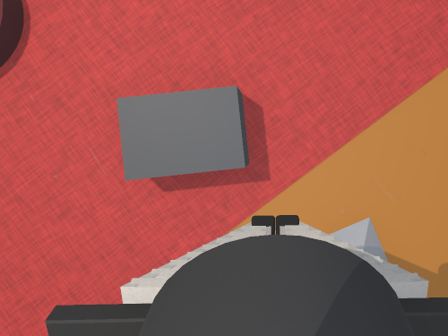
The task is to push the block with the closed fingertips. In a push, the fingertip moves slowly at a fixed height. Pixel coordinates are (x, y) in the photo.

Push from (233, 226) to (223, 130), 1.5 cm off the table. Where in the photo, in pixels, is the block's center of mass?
(188, 133)

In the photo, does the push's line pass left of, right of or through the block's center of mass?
Right of it

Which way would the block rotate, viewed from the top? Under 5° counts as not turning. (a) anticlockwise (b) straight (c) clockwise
a
